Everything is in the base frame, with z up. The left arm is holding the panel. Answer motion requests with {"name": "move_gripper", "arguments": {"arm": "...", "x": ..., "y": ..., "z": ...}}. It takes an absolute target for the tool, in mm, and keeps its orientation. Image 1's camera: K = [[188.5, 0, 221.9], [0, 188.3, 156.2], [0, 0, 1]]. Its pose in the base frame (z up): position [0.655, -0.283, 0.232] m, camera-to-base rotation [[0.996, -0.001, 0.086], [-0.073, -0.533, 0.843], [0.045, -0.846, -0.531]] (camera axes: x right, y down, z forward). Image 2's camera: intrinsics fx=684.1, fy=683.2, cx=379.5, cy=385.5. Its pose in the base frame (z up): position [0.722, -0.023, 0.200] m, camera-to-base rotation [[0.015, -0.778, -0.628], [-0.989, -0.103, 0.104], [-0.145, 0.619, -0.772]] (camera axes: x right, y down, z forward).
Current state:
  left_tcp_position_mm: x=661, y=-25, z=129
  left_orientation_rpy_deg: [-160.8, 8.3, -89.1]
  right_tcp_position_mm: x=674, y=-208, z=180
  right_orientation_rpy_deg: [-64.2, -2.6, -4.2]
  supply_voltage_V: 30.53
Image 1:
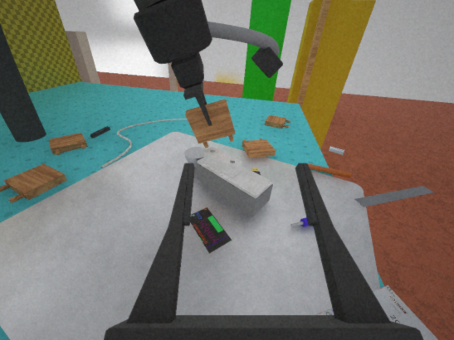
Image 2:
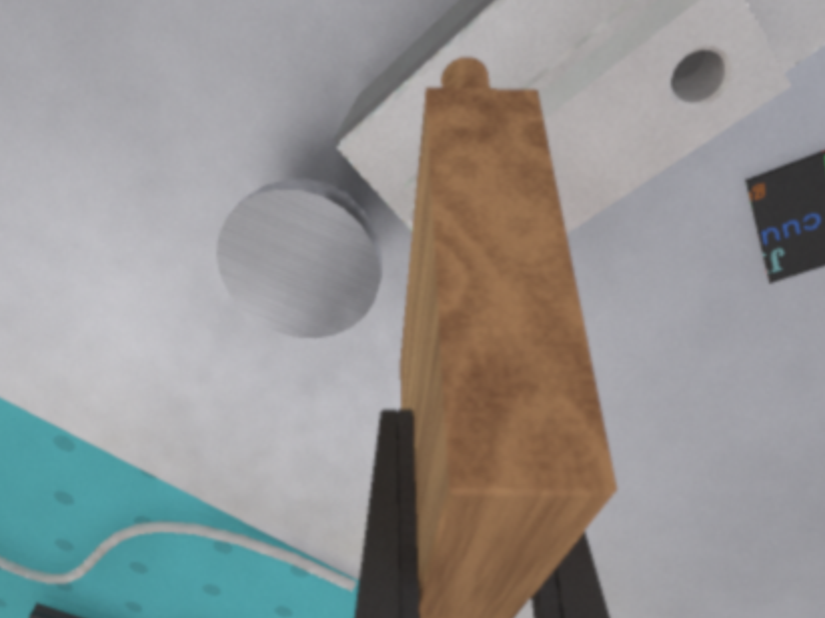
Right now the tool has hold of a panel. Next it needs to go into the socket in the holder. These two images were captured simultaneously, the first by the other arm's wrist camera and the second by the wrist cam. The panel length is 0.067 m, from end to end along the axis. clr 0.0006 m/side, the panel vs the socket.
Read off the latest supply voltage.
30.53 V

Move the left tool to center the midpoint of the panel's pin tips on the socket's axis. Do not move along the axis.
{"name": "move_gripper", "arguments": {"arm": "left", "x": 664, "y": -47, "z": 129}}
